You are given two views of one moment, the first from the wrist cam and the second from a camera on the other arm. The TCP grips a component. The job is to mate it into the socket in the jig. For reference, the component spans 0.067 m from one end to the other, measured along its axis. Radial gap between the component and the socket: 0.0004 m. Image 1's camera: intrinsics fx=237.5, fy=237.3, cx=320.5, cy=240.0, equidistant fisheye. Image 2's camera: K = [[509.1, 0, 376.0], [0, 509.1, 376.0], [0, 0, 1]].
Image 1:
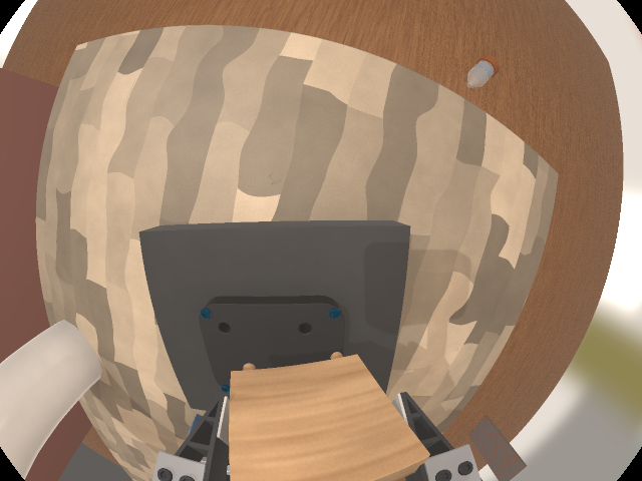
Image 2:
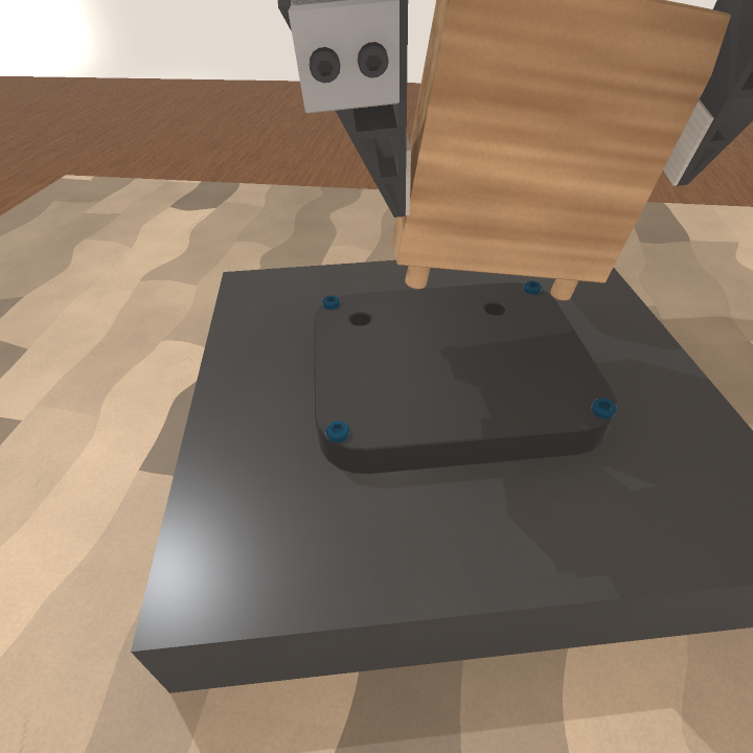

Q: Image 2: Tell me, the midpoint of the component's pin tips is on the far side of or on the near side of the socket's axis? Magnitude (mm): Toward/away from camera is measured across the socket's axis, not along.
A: Near side, 6.4 mm
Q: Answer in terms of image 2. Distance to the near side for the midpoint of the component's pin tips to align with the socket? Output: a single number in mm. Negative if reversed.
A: -6.4
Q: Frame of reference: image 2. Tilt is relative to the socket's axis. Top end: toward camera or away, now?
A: away
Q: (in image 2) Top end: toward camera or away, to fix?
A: toward
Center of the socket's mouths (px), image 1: (263, 329)
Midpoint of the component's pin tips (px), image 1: (293, 362)
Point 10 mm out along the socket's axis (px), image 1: (261, 340)
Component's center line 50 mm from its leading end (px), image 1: (322, 452)
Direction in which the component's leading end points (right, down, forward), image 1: [-0.27, -0.19, 0.95]
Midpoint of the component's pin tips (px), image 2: (489, 290)
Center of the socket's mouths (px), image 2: (428, 313)
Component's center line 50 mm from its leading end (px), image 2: (559, 87)
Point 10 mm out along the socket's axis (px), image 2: (429, 285)
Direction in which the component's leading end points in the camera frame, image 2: [-0.15, 0.74, 0.65]
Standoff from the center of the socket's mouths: 13.7 mm
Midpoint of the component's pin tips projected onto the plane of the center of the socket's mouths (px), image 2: (483, 330)
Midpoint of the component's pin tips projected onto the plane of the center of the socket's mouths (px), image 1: (293, 345)
